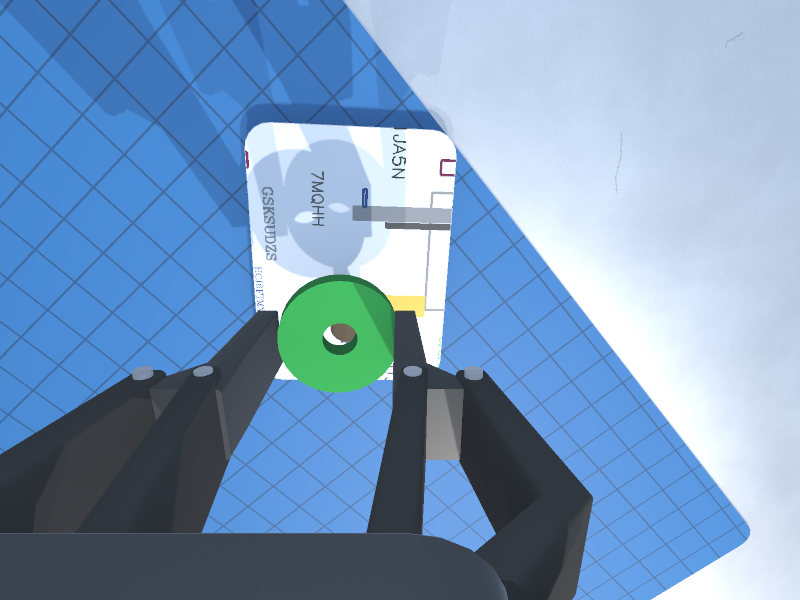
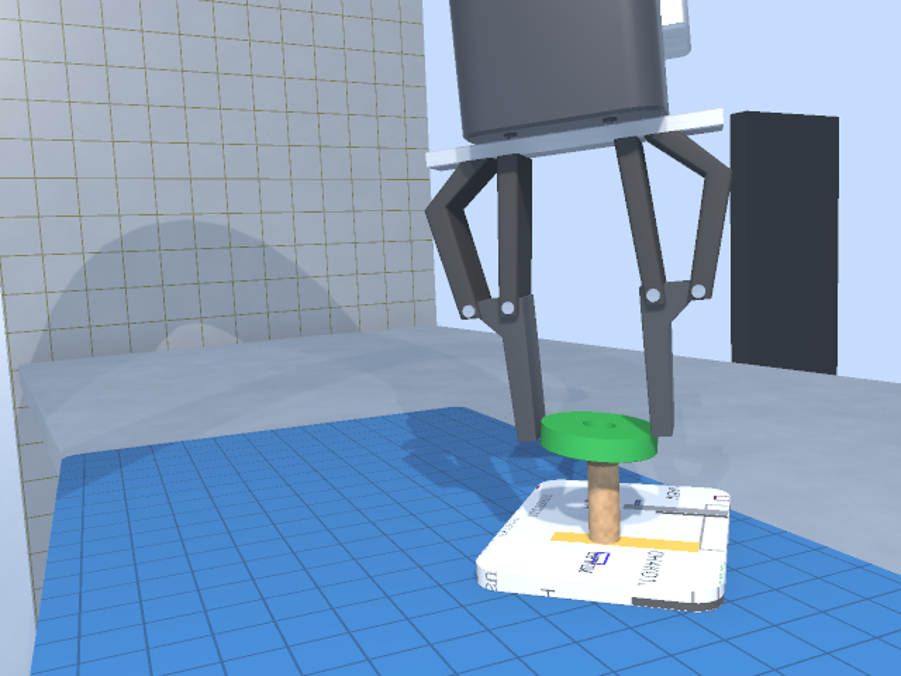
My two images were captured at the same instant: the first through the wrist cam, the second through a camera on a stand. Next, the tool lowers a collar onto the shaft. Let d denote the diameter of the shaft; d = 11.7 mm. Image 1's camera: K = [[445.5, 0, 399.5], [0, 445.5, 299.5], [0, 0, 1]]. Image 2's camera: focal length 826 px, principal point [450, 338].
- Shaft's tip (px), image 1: [345, 327]
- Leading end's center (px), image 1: [339, 329]
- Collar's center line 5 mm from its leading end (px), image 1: [339, 335]
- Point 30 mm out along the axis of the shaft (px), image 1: [341, 364]
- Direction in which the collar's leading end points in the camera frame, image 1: [-0.15, -0.33, 0.93]
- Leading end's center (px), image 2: [597, 446]
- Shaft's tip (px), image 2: [602, 463]
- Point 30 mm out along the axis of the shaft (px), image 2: [601, 383]
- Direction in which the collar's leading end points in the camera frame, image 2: [-0.04, 0.99, 0.14]
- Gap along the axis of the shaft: 0.006 m
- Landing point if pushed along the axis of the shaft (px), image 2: [598, 461]
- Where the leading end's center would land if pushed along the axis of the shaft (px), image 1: [340, 323]

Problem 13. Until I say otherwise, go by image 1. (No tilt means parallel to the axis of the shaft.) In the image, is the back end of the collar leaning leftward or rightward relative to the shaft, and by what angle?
Rightward, 5°

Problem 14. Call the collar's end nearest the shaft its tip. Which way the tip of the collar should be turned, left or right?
It should be turned to the right.

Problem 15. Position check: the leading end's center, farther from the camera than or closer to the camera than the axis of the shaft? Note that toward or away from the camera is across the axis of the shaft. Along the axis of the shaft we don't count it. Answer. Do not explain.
Closer

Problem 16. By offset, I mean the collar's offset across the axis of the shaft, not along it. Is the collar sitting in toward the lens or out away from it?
in

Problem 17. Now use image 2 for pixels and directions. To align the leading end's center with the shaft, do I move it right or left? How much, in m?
Right, 0.002 m

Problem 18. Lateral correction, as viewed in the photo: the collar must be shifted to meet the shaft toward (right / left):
Right
